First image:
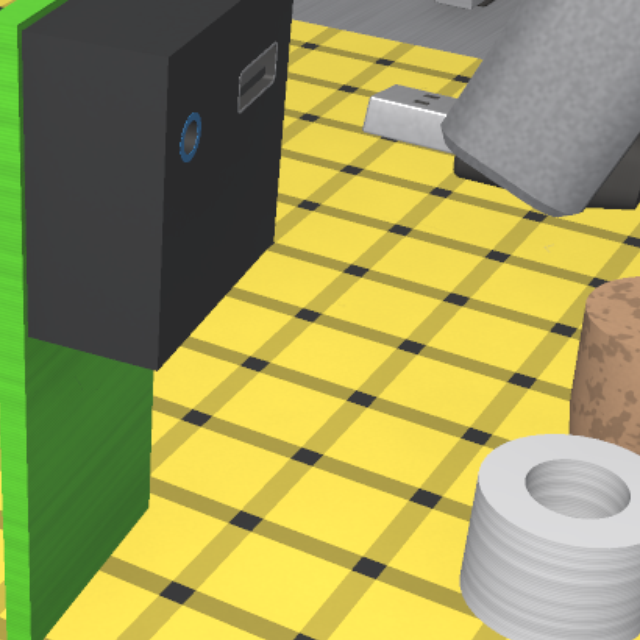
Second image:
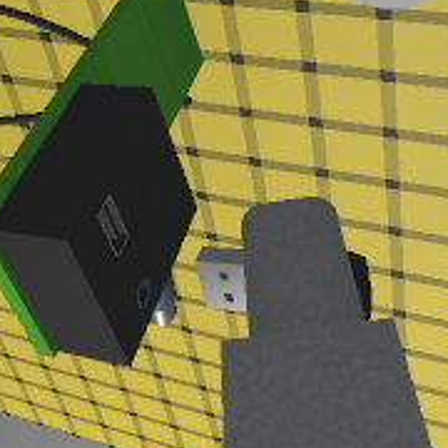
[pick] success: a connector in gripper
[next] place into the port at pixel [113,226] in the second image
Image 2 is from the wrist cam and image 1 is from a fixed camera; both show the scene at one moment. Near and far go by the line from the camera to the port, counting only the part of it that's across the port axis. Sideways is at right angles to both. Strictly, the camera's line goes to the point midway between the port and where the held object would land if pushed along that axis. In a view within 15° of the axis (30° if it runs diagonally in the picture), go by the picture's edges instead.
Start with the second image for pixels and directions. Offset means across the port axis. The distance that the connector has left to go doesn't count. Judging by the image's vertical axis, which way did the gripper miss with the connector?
Down
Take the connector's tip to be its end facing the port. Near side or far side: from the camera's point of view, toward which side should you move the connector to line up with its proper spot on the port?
Near side
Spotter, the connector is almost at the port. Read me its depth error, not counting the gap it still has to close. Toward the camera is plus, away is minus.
-5.9 mm
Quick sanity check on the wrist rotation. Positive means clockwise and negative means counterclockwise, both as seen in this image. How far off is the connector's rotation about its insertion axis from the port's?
13.1°
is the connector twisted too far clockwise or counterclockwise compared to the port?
clockwise
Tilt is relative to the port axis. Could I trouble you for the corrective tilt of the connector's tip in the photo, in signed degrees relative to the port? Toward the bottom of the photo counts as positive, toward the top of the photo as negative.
-3.5°
